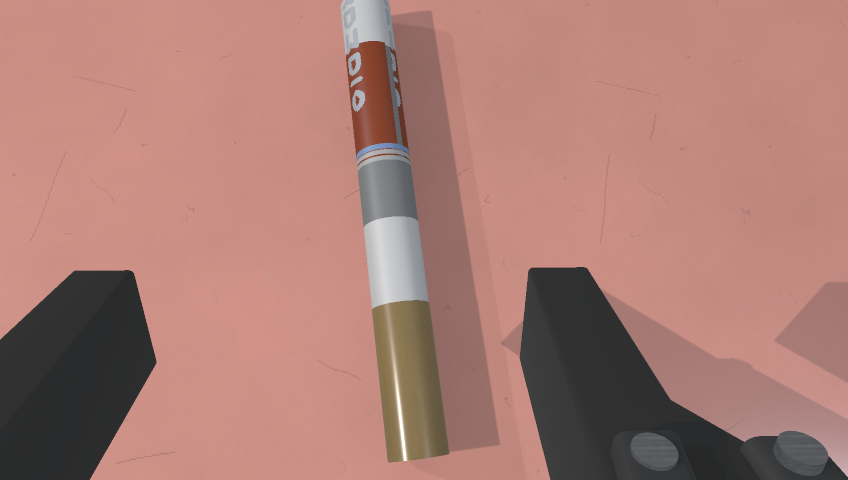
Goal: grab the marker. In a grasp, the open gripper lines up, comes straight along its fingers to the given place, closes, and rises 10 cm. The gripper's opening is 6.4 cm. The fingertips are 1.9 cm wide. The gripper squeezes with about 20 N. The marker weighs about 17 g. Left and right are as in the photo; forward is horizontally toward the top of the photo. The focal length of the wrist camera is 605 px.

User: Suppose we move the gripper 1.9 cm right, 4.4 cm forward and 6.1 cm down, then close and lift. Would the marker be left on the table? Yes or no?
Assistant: No

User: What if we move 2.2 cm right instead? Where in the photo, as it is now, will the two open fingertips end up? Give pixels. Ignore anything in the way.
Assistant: [275, 320] and [650, 316]

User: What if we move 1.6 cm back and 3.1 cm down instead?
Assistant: [197, 421] and [501, 417]

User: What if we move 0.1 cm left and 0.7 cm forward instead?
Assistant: [145, 278] and [515, 275]

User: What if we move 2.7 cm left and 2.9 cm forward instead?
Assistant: [19, 161] and [371, 160]

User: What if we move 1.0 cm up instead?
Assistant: [117, 308] and [535, 305]

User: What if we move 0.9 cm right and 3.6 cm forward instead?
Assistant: [218, 130] and [560, 129]
